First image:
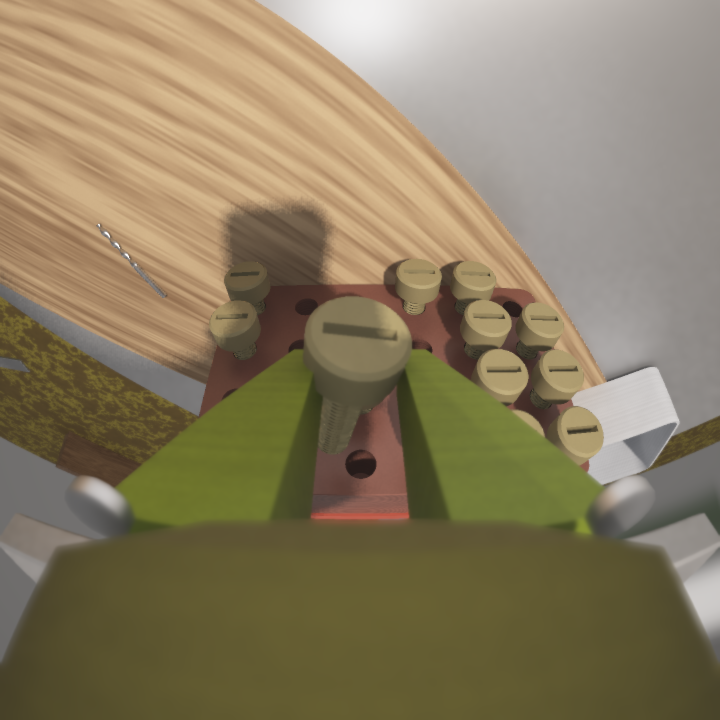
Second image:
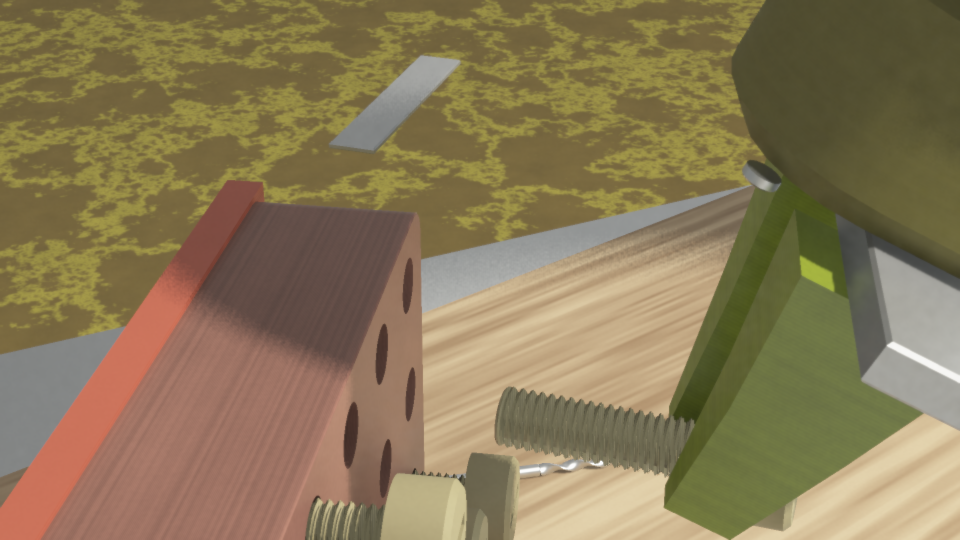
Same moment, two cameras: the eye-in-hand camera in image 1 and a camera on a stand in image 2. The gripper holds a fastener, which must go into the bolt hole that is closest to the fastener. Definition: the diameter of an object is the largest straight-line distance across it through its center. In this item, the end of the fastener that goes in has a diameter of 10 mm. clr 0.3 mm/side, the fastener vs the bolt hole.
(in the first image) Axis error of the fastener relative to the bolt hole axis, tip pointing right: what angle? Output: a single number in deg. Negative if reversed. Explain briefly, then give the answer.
Tip at [331, 438]
30 mm back along its center line: [346, 383]
If it were straight, that would be at [322, 382]
The difference has a component of 24.0 px right
At about 4.76 px/mm, that's 24.0 / 4.76 = 5.0 mm
Its back end leans asin(5.0 / 30) = 10° that way, so its tip points left
=> -10
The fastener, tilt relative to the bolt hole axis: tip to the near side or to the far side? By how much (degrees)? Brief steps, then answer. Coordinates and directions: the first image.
Tip at [331, 438]
30 mm back along its center line: [346, 383]
If it were straight, that would be at [322, 382]
The difference has a component of 2.0 px to the near side
At about 4.04 px/mm, that's 2.0 / 4.04 = 0.5 mm
Its back end leans asin(0.5 / 30) = 1° that way, so its tip points to the far side
=> Far side, 1 degree
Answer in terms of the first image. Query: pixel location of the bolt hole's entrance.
[360, 464]
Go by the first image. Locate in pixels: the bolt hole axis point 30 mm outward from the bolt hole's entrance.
[361, 426]
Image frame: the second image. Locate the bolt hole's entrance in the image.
[351, 435]
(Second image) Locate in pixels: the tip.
[502, 415]
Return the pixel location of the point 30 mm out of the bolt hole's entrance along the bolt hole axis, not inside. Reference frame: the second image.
[540, 451]
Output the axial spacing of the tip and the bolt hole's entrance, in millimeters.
23.1 mm
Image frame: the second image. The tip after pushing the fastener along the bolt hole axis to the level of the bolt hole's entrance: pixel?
[361, 403]
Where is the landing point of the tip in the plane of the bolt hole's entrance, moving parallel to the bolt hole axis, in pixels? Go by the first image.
[336, 465]
